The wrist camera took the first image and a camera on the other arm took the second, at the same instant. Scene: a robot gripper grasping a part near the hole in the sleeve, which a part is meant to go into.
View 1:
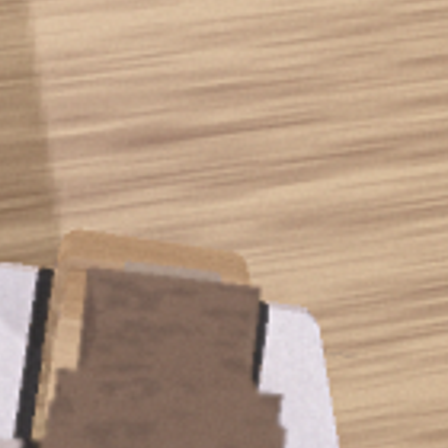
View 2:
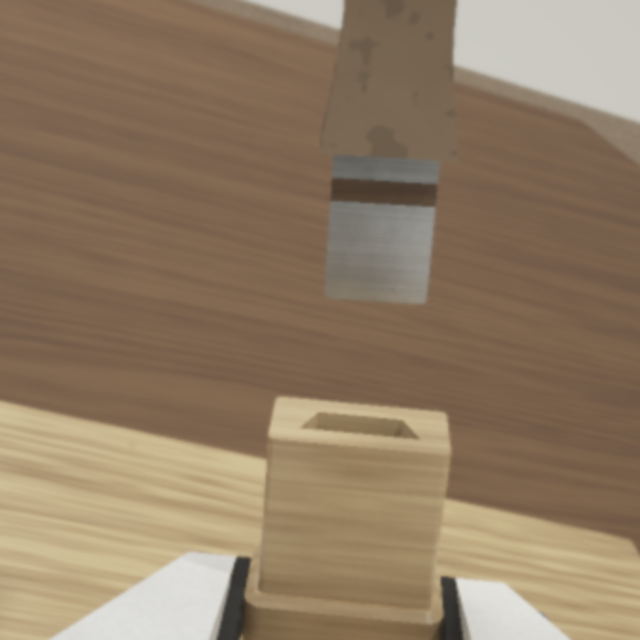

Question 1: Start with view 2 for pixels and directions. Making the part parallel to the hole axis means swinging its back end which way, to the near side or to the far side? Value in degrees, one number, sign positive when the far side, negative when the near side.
+2
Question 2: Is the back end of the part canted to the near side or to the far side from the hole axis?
near side
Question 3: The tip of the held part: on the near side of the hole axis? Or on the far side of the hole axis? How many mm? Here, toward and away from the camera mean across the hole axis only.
14 mm to the far side
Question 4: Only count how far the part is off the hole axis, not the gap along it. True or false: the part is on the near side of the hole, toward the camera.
False
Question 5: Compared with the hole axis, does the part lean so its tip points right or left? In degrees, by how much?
1° right
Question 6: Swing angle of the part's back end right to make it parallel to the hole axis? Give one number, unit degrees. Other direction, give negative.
+1
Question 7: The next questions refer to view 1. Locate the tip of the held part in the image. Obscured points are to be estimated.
(170, 284)
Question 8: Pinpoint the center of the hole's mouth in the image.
(146, 382)
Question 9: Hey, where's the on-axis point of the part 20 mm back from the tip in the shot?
(166, 344)
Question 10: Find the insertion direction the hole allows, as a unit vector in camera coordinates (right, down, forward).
[0.05, -0.10, 0.99]
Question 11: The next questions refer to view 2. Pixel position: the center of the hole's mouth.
(360, 424)
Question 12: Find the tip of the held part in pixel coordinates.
(374, 296)
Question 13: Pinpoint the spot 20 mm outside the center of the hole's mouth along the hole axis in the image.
(376, 259)
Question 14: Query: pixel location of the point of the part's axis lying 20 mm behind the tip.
(387, 136)
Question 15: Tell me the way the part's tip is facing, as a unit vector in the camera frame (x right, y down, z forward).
[-0.05, 0.93, 0.36]
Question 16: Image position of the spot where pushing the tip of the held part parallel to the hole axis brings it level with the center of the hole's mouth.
(366, 379)
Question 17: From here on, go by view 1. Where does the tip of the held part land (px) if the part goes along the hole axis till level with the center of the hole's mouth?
(169, 258)
